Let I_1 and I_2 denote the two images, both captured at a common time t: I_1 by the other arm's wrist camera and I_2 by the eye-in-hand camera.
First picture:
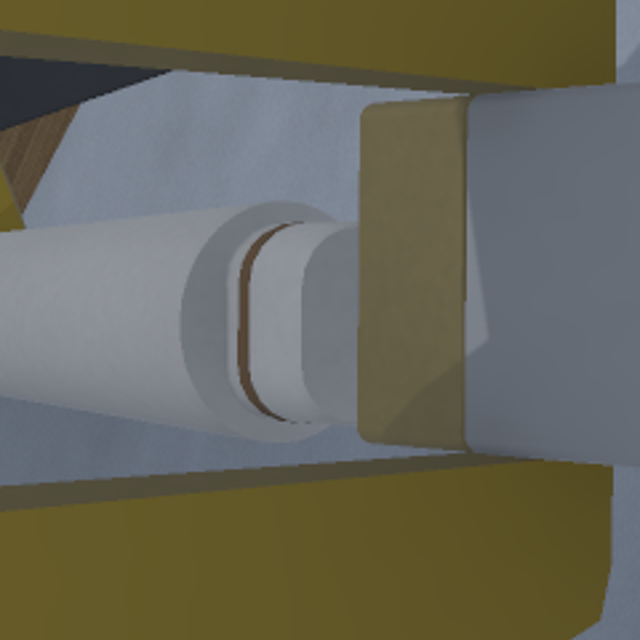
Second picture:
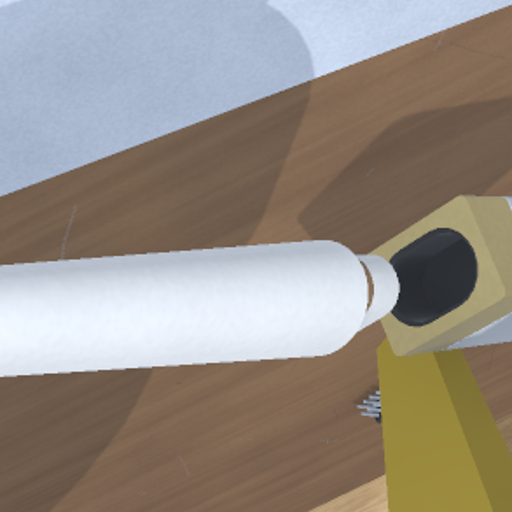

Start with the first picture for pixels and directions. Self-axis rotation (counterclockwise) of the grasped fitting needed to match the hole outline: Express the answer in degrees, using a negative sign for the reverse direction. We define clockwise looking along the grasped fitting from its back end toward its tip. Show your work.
Across its tip, its midline runs from (358, 420) to (360, 228)
Matched to the hole, that would run from (358, 420) to (359, 228)
So it's rolled about 0°
Answer: 0

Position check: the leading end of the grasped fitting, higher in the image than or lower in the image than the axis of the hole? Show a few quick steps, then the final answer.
Tip at (359, 324), hole at (472, 273)
Gap along the axis ≈ 9.0 mm
Pushed straight in, it lands at (464, 327)
Its miss has a component of 54.0 px down in the image
Scale that way ≈ 20.66 px/mm
Offset = 54.0 / 20.66 = 2.6 mm
Answer: Lower

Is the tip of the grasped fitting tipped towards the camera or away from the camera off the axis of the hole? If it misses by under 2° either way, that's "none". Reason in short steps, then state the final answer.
Tip at (359, 324)
30 mm back along its center line: (72, 315)
If it were straight, that would be at (72, 315)
The difference has a component of 0.0 px away from the camera
At about 17.61 px/mm, that's 0.0 / 17.61 = 0.0 mm
Its back end leans asin(0.0 / 30) = 0° that way
Answer: none

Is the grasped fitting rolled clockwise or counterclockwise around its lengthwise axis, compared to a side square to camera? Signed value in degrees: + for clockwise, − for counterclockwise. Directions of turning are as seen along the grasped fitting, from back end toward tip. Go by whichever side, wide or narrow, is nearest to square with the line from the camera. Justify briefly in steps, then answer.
Across its tip, its midline runs from (358, 420) to (360, 228)
Square to the camera, that would run from (354, 420) to (363, 228)
So it's rolled about 2° clockwise
Answer: 2

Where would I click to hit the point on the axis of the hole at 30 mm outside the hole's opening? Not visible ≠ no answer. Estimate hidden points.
(156, 271)

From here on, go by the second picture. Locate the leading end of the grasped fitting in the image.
(361, 295)

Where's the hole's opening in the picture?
(428, 277)

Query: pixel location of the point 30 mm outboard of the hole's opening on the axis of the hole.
(235, 289)

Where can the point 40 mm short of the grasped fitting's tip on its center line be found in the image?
(50, 317)

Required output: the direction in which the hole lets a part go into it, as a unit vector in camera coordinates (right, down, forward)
[0.65, -0.08, 0.76]

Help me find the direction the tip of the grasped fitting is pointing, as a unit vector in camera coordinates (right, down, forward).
[0.65, -0.08, 0.76]

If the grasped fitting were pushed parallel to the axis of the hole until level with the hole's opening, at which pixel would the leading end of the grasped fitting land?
(412, 291)

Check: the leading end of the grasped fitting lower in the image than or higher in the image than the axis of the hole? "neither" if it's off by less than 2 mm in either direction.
neither

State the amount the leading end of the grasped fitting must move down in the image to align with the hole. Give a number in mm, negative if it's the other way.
-1.4

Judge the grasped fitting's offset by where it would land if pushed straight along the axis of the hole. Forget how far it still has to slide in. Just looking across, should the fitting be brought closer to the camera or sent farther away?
closer

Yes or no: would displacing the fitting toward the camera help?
Yes
